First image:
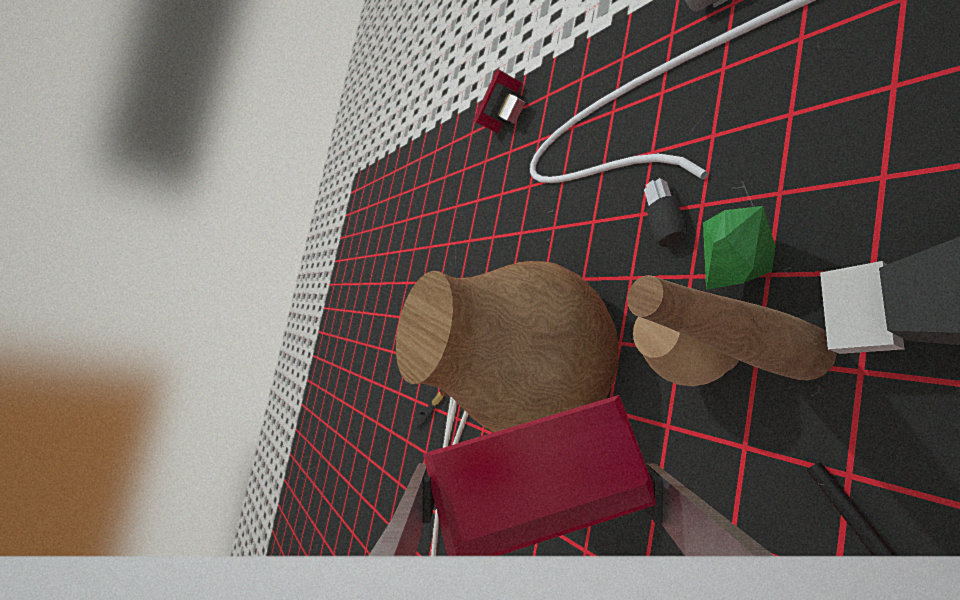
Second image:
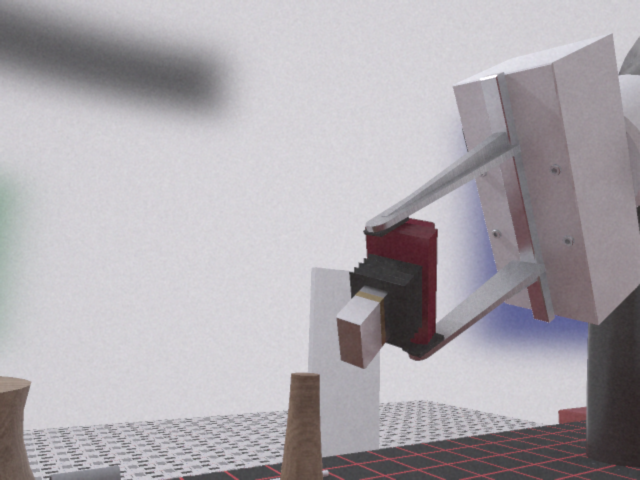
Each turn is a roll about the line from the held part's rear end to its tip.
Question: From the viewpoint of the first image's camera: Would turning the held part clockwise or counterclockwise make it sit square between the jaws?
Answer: Clockwise
